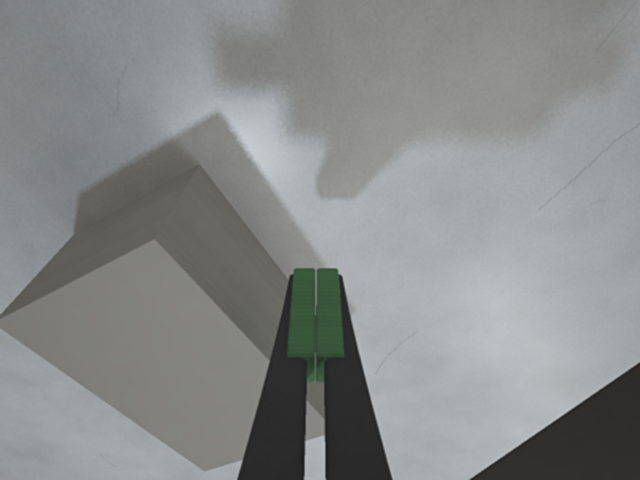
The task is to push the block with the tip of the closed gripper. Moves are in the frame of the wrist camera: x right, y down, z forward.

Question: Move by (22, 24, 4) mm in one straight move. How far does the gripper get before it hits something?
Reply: All the way
